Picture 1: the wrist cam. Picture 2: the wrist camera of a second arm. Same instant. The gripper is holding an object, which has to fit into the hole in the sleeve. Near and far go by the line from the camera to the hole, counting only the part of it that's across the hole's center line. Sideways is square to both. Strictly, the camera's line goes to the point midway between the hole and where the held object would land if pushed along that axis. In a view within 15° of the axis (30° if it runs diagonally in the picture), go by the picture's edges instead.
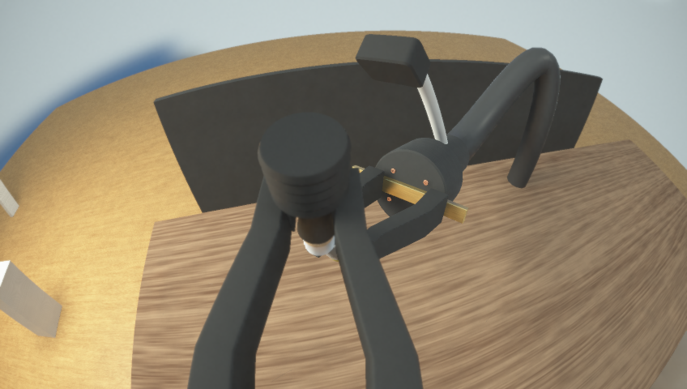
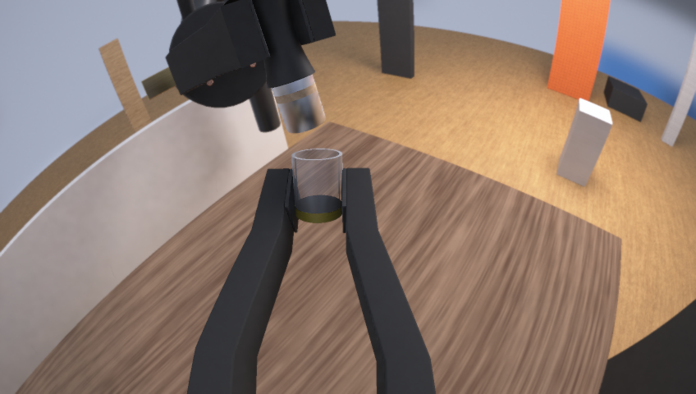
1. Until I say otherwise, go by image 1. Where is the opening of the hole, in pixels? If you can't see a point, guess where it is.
(327, 234)

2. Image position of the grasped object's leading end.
(319, 242)

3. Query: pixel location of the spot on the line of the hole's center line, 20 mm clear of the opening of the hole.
(314, 221)

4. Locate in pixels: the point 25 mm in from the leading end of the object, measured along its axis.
(316, 222)

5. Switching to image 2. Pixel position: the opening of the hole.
(316, 153)

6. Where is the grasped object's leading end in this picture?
(306, 124)

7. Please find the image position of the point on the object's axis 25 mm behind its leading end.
(288, 69)

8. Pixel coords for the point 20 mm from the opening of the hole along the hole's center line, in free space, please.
(315, 104)

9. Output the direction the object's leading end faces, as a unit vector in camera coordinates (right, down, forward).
[0.25, 0.80, 0.55]

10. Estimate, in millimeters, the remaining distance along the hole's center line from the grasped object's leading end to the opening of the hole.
11.1 mm

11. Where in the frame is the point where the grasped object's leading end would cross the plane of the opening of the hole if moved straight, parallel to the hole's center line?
(307, 150)

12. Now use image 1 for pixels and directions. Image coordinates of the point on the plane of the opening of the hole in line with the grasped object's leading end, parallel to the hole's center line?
(326, 248)

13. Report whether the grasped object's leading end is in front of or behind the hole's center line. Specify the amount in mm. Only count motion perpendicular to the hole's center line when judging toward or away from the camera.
6.4 mm in front

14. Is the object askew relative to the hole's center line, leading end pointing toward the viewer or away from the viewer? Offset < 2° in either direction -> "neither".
Away

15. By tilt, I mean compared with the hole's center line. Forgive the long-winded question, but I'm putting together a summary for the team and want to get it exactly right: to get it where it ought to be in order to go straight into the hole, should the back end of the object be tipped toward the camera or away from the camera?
Away

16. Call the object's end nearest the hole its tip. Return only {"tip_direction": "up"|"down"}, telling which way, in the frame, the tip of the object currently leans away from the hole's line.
{"tip_direction": "down"}

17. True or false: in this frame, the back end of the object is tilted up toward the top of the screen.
True
